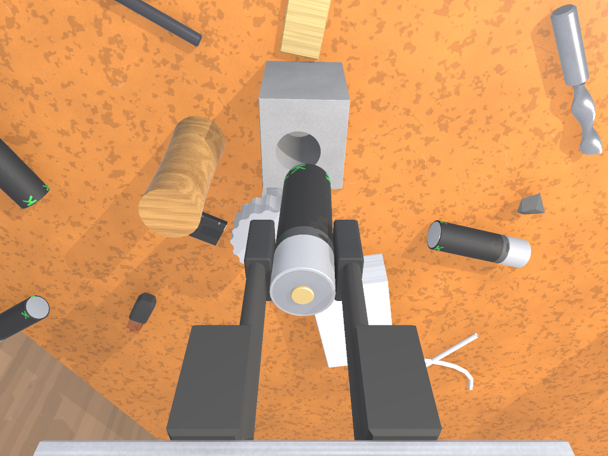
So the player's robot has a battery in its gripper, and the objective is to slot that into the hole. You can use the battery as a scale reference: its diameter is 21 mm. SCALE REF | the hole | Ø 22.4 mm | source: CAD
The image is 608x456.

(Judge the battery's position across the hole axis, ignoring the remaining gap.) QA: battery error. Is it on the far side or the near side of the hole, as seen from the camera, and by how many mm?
Far side, 0.9 mm
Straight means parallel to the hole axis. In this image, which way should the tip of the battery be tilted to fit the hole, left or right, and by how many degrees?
Left, 1.6 degrees
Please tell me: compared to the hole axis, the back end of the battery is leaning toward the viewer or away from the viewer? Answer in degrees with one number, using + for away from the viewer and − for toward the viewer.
-3.5
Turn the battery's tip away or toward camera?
toward
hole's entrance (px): (298, 152)
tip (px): (307, 184)
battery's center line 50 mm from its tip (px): (304, 254)
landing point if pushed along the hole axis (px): (306, 153)
